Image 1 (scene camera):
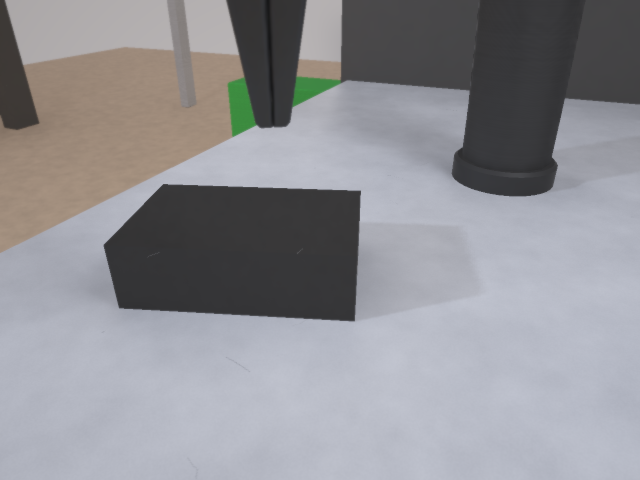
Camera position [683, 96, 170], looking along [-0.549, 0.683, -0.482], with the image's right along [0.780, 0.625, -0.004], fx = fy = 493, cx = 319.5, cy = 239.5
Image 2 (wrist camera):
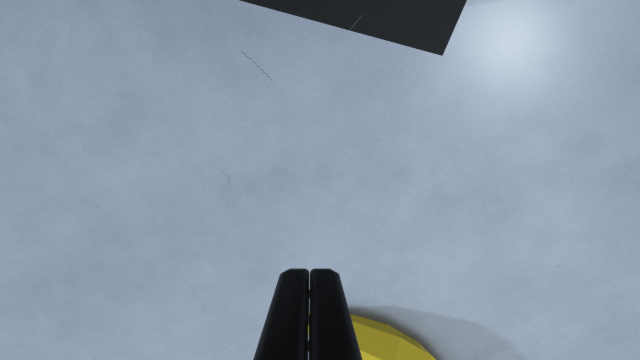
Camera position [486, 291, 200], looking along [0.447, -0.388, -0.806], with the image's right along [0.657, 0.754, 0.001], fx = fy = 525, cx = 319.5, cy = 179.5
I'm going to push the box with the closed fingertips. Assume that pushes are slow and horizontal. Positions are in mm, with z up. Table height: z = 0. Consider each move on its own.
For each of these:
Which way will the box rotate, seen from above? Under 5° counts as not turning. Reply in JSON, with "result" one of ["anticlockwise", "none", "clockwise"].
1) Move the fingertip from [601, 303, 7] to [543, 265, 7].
{"result": "clockwise"}
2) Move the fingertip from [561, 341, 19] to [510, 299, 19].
{"result": "none"}
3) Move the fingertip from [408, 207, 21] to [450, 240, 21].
{"result": "none"}
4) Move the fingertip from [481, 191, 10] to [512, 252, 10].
{"result": "anticlockwise"}
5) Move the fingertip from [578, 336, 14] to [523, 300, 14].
{"result": "none"}
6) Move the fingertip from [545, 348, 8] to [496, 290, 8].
{"result": "none"}
